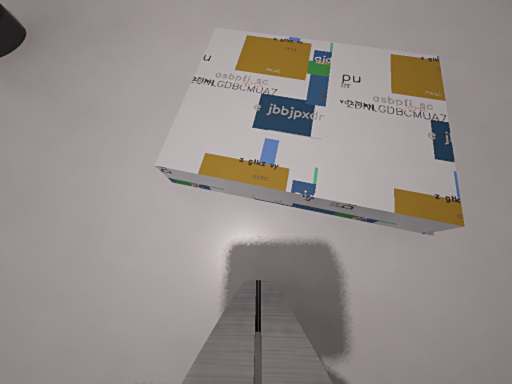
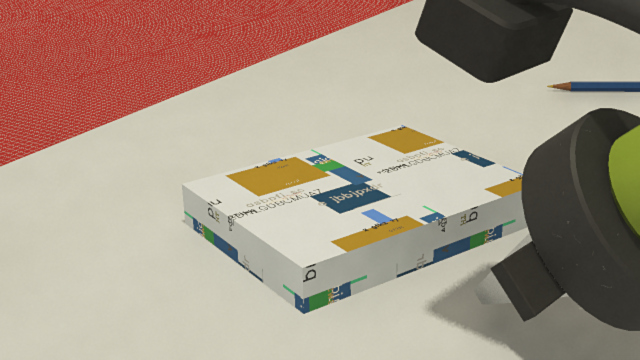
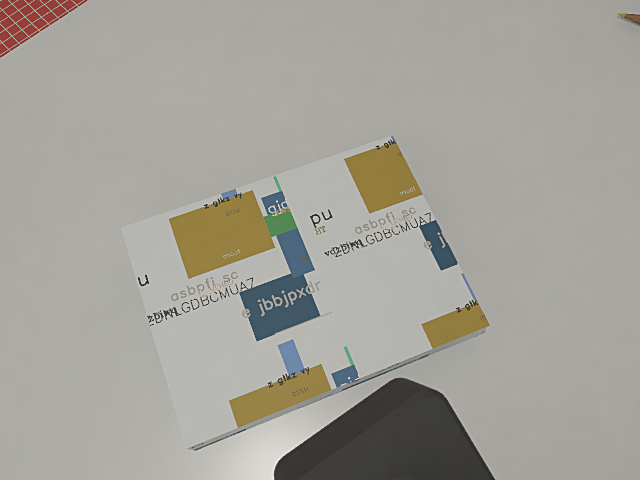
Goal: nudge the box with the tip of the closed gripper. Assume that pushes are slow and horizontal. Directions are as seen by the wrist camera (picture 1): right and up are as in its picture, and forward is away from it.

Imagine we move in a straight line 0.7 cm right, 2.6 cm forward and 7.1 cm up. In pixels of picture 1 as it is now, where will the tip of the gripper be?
(269, 142)

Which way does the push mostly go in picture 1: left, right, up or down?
up

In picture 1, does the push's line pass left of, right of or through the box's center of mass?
Left of it

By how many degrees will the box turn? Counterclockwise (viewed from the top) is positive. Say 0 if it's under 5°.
-11

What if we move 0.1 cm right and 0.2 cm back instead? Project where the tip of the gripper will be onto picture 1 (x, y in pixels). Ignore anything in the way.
(261, 286)

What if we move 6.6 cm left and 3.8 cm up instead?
(110, 200)
